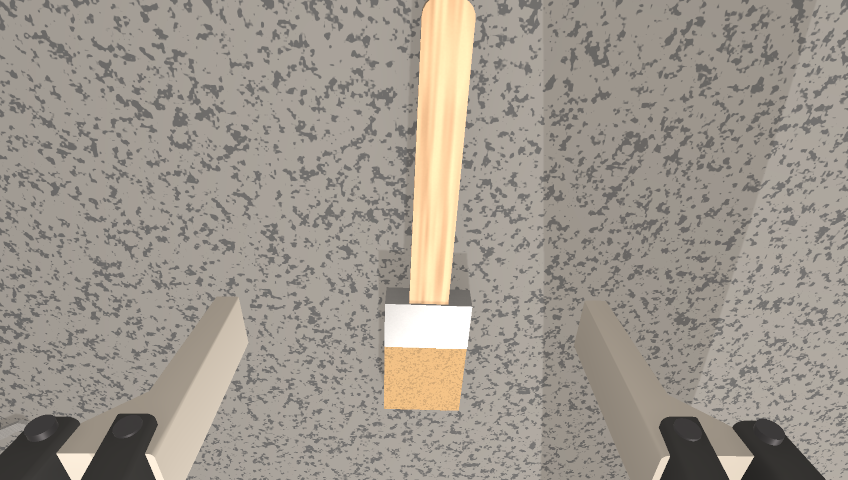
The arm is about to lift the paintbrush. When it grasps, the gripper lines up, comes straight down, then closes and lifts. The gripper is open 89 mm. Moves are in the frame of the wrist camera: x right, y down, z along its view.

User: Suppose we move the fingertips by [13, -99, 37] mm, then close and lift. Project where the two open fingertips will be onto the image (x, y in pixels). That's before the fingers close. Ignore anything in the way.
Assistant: [324, 14] and [582, 20]

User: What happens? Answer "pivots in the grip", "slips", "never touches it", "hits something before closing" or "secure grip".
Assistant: secure grip
